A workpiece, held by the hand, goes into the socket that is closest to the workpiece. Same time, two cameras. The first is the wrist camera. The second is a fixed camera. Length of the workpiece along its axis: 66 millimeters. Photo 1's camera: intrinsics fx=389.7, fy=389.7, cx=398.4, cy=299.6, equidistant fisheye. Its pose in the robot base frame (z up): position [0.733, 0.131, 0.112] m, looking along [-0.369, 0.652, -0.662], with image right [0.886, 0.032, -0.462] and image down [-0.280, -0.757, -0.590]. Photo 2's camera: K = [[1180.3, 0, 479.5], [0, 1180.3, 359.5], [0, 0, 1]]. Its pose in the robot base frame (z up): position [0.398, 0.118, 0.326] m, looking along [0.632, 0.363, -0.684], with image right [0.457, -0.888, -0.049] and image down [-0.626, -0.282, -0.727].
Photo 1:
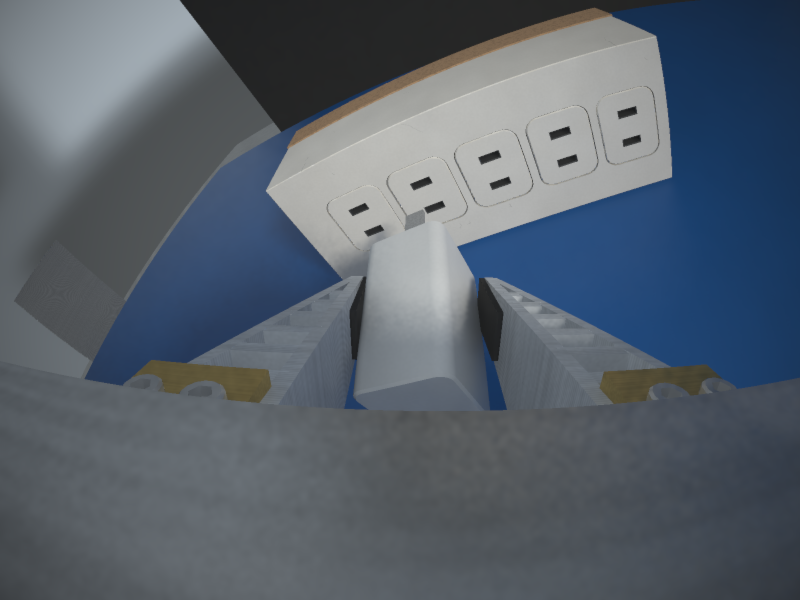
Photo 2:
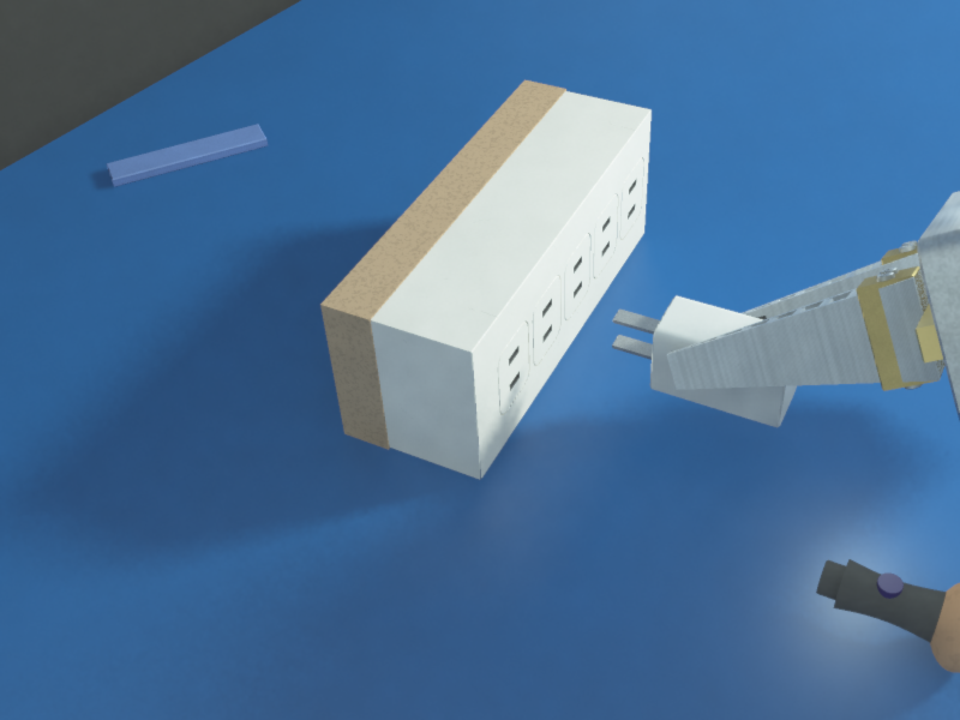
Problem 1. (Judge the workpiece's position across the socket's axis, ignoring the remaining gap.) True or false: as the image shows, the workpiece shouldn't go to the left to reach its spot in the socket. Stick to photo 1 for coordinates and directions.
True

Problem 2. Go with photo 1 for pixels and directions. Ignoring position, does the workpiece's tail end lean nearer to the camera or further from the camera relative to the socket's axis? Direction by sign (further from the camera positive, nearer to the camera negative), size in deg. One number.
0.0

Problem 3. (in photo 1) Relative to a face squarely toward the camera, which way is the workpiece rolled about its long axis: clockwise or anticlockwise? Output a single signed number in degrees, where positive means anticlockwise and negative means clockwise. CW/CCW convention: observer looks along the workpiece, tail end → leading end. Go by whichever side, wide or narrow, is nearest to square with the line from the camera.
25.1

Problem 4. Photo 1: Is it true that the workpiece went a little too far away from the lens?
No

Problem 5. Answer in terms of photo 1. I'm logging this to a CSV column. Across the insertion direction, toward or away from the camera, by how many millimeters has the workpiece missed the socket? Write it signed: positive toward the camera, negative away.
5.6

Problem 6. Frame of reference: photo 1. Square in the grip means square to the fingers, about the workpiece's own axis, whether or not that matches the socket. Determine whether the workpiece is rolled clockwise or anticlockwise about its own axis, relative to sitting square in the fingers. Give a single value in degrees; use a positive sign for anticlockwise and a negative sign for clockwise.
27.6
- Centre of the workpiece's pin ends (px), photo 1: (423, 227)
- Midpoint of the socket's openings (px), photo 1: (428, 195)
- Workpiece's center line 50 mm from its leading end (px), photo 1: (425, 354)
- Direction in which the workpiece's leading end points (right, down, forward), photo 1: [0.03, -0.76, 0.65]
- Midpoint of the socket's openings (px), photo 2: (547, 321)
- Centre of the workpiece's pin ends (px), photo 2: (615, 328)
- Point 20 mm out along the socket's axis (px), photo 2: (596, 335)
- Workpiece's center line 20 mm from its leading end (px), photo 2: (667, 343)
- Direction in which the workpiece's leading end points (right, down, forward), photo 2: [-0.89, -0.28, 0.36]
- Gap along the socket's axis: 27.3 mm
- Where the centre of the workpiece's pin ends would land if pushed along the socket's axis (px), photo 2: (547, 308)
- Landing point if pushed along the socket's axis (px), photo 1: (422, 184)
